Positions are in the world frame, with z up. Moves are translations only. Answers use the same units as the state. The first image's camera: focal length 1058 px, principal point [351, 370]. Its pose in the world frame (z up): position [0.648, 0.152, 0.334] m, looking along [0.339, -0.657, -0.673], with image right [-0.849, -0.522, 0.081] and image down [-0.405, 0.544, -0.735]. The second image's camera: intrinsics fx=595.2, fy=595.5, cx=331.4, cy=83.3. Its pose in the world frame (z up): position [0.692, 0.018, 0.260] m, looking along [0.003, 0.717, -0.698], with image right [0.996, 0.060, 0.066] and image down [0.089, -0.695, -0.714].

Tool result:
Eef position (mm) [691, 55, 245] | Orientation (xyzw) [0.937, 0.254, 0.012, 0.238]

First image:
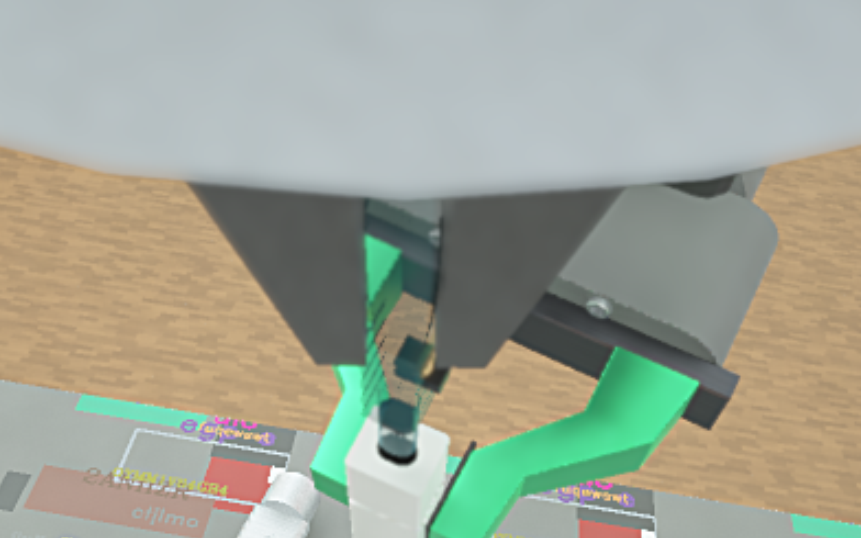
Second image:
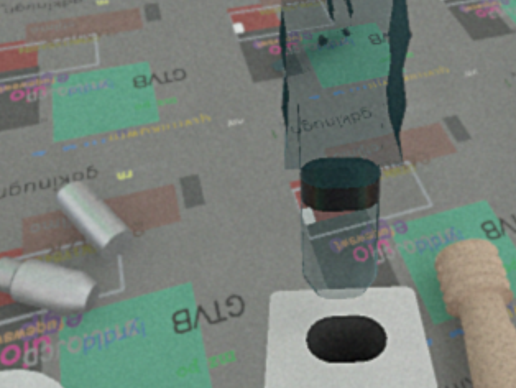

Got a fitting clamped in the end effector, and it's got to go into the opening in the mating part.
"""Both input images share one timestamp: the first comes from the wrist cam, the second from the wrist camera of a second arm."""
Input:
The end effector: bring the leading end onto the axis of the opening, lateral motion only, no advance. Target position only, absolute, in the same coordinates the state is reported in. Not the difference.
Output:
[692, 54, 245]
